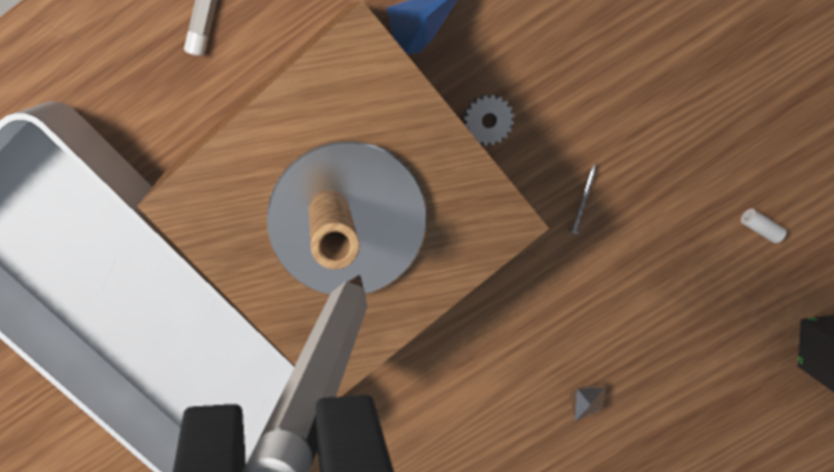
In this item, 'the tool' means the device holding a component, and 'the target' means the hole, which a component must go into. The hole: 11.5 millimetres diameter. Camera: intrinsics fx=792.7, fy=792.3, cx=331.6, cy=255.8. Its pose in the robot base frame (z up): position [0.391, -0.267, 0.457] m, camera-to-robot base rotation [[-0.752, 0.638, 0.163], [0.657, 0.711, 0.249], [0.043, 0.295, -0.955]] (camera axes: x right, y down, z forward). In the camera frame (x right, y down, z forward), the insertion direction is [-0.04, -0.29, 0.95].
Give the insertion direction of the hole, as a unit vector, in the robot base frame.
[0.00, 0.00, -1.00]

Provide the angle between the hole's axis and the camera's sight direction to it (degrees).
17

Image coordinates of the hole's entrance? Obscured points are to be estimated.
[335, 246]

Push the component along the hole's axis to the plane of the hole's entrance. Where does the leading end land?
[347, 225]

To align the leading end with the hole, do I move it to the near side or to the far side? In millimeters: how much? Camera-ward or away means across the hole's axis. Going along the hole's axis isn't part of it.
7.1 mm to the far side

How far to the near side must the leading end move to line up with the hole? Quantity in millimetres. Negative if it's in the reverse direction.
-7.1

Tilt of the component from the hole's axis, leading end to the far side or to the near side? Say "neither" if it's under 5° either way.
neither

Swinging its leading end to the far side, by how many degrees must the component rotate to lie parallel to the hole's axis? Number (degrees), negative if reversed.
-3

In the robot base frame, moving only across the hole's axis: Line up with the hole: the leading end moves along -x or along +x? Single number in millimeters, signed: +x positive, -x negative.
+8.6

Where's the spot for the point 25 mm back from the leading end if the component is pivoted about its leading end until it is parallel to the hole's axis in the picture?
[366, 306]

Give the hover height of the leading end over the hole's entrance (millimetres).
59.3

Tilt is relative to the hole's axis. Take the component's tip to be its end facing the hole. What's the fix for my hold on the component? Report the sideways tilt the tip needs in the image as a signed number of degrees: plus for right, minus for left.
-12°

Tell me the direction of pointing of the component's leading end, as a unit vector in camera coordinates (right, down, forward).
[0.16, -0.29, 0.94]

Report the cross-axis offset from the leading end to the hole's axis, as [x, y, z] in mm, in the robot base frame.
[8.6, 3.3, 0.0]
